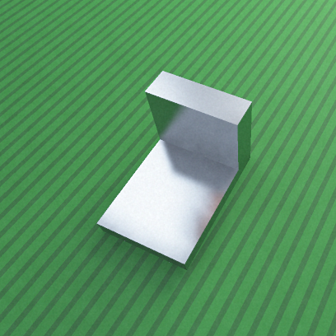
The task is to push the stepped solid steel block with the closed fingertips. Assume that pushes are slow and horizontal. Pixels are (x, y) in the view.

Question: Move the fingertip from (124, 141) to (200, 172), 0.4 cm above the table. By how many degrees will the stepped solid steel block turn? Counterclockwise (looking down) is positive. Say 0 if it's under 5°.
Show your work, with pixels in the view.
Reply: In the view, it goes mostly right.
The center of mass is at (190, 157). Projected to the push's height, it's at (192, 169).
The push's line passes through the center of mass.
Pushing right, through the center of mass, slides it with almost no turn.
Answer: 0
